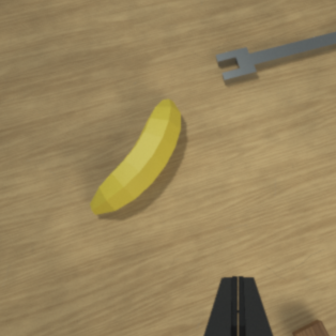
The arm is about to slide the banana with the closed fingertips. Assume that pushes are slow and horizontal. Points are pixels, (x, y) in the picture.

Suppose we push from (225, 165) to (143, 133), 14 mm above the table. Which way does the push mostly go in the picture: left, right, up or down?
left

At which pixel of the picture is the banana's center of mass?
(144, 155)

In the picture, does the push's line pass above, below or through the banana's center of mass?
Above it

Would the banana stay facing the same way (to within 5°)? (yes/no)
no
